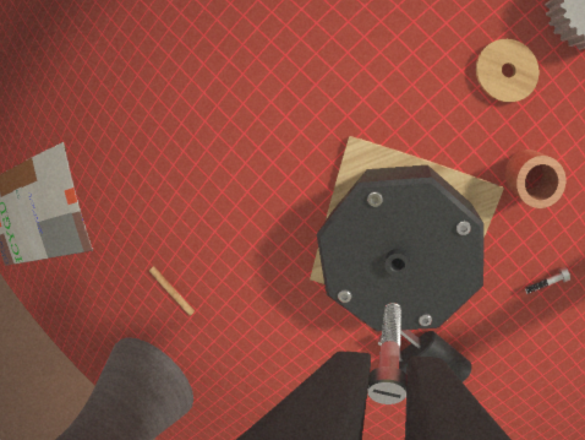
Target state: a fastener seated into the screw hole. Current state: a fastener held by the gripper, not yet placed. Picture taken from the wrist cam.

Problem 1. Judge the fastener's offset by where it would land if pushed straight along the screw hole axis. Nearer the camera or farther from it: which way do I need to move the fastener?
Farther from it.
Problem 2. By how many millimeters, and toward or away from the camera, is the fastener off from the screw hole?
14.0 mm toward the camera.
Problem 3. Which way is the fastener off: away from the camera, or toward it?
toward
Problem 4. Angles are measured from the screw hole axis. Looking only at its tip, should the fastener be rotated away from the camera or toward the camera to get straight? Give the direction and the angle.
Away from the camera, 9°
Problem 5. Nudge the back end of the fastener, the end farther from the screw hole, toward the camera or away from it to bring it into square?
Toward the camera
